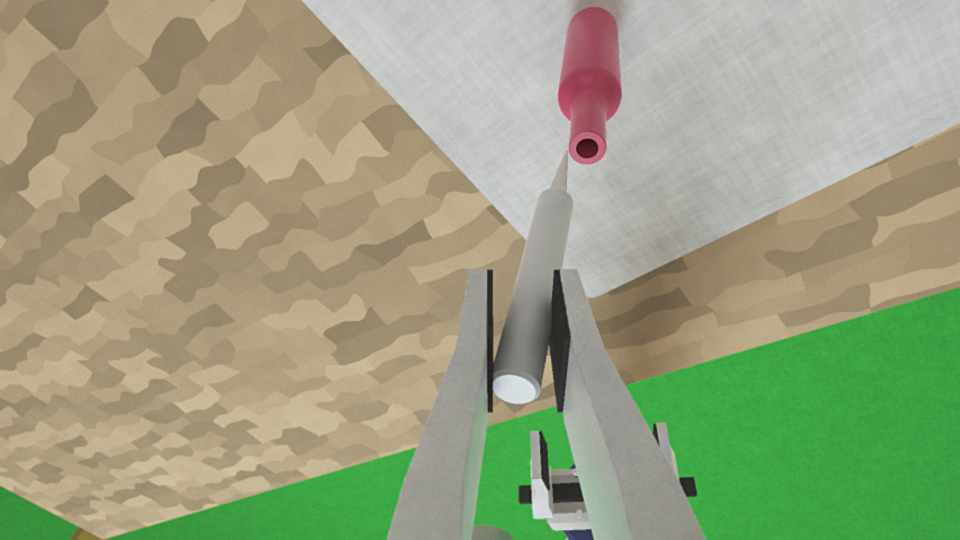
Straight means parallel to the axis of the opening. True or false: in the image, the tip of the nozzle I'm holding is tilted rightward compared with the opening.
True
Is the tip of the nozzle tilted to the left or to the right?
The tip is tilted to the right.
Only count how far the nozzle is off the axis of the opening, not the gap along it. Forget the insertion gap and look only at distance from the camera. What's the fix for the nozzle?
Move it away from the camera.
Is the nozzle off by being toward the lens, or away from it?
Toward the lens, 2.1 mm.
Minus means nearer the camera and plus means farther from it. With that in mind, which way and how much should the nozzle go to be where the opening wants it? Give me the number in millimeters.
+2.1 mm
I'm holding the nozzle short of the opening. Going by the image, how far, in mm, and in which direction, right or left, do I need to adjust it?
7.7 mm, right
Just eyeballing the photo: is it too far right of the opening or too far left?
It's too far left.
